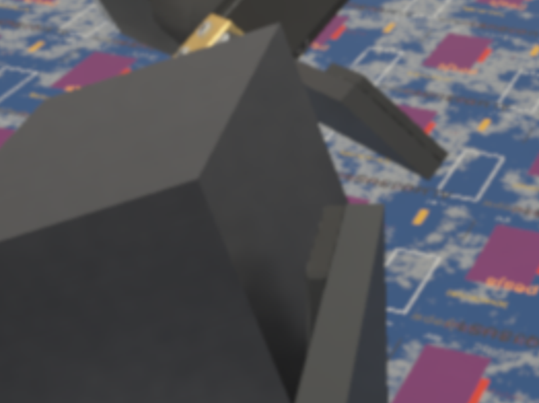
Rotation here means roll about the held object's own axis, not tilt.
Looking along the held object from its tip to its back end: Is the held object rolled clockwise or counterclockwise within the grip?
clockwise
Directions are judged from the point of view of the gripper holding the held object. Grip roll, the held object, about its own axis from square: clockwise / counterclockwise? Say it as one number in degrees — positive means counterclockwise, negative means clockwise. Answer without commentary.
18
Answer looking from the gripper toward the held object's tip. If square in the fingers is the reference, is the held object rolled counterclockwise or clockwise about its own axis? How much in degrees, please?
counterclockwise, 18°
